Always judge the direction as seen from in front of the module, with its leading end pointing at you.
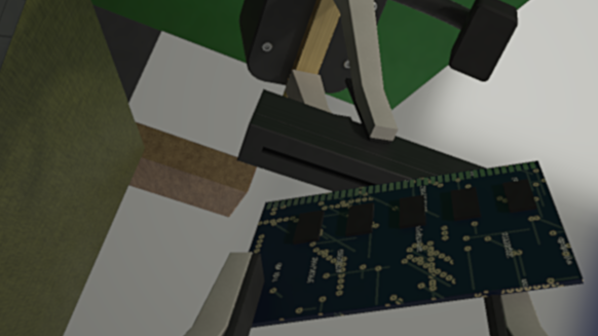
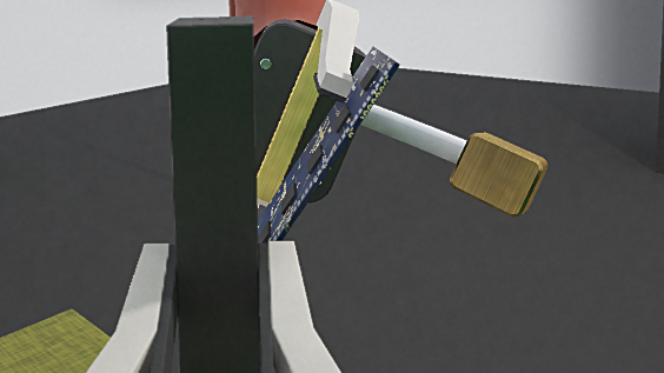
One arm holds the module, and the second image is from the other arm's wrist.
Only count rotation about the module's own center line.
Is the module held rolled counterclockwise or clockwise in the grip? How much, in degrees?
10.3 deg clockwise
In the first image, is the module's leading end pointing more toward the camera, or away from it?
away
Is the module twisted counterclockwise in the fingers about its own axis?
no
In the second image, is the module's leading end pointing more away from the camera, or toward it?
toward
